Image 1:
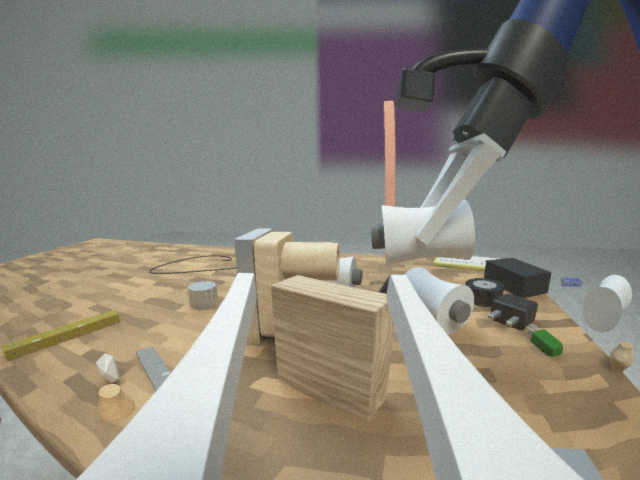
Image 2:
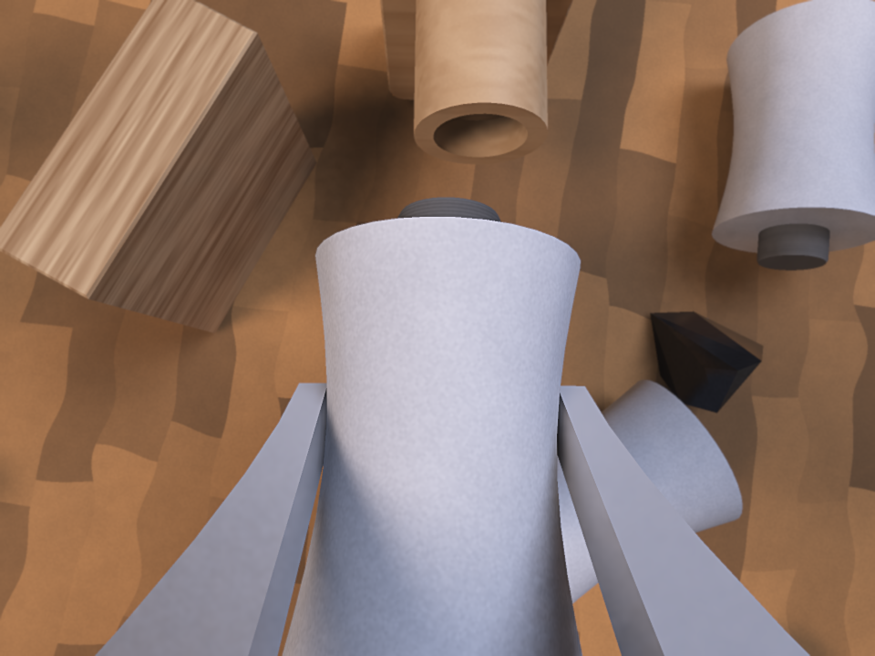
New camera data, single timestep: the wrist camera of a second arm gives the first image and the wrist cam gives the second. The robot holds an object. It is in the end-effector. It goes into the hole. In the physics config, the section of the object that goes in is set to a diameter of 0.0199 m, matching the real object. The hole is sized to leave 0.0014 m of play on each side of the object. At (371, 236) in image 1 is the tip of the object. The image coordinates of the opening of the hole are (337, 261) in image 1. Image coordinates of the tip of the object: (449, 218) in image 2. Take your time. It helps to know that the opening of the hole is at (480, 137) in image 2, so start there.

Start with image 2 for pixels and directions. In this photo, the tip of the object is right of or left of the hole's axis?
Left
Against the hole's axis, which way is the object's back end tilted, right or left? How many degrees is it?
Left, 1 deg
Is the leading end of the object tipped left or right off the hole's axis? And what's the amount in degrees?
Right, 1 deg
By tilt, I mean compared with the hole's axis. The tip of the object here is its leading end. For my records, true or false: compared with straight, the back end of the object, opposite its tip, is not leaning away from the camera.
True
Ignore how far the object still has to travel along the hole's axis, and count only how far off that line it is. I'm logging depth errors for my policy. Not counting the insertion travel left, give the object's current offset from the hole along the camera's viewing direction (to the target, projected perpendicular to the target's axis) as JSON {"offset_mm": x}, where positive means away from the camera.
{"offset_mm": -24.0}
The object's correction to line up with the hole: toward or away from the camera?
Away
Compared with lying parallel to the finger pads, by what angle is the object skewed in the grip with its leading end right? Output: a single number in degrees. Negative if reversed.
2
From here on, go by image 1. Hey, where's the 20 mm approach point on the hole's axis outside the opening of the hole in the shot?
(361, 262)
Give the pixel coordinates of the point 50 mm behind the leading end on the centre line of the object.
(433, 232)
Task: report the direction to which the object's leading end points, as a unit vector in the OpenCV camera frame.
[-0.98, 0.07, 0.20]
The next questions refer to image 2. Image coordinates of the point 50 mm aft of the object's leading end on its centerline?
(439, 489)
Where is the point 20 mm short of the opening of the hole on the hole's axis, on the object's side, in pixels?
(480, 217)
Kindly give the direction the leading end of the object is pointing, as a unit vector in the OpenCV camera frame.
[0.04, -0.98, 0.21]
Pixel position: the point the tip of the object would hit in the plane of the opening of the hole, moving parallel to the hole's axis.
(450, 82)
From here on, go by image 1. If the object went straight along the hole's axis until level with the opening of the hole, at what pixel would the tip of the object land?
(336, 236)
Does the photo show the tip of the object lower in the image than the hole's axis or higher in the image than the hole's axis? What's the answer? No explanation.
Higher
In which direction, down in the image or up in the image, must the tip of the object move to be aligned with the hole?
Down
